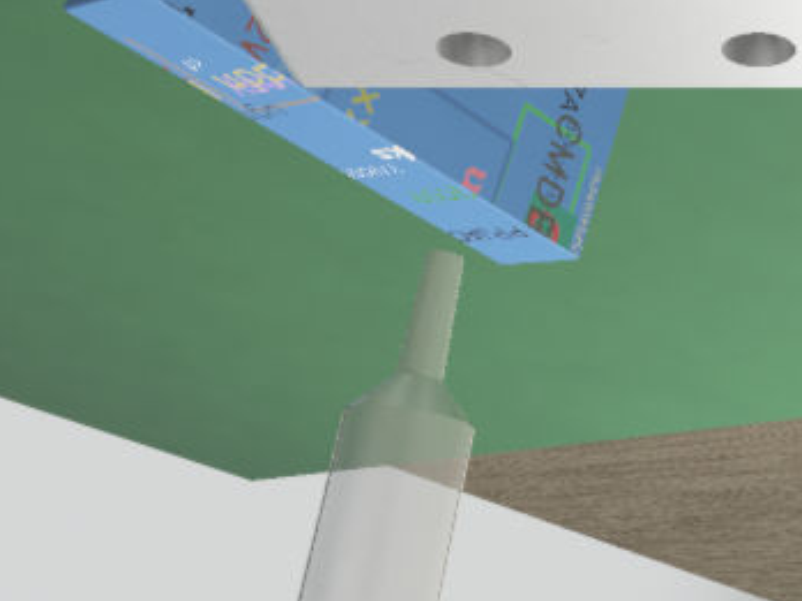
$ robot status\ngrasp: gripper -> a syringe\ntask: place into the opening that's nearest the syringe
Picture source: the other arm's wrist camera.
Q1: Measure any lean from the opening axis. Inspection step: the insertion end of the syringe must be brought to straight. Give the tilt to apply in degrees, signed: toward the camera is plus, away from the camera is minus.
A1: -3.3°
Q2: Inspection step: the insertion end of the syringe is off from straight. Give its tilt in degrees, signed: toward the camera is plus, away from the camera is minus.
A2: 3.3°
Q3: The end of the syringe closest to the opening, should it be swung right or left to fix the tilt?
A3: It should be swung left.
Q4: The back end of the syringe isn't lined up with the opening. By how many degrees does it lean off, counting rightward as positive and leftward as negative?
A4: -5.2°
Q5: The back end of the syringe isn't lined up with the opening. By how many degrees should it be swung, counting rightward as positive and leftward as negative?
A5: +5.2°
